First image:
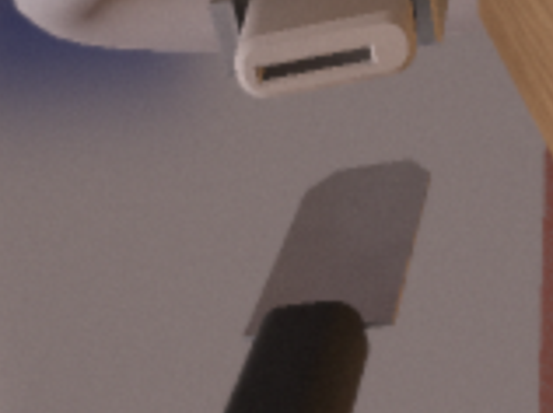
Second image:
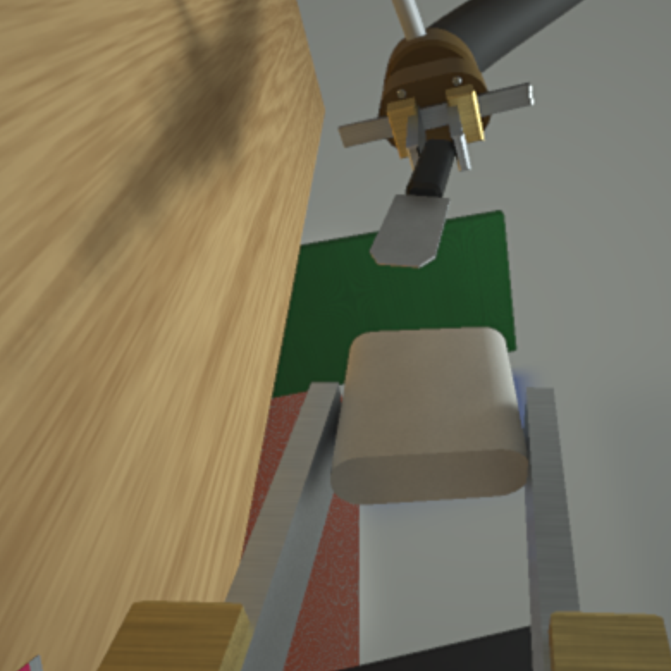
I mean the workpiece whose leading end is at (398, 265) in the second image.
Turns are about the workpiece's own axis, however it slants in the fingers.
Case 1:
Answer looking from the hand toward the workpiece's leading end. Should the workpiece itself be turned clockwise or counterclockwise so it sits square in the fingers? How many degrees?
Clockwise, 14°
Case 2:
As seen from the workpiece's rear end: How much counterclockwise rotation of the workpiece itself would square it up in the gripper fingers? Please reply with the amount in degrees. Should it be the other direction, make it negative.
-14
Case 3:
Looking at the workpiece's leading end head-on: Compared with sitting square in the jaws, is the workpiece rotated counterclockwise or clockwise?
Clockwise
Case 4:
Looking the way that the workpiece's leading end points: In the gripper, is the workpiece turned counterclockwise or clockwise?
Counterclockwise
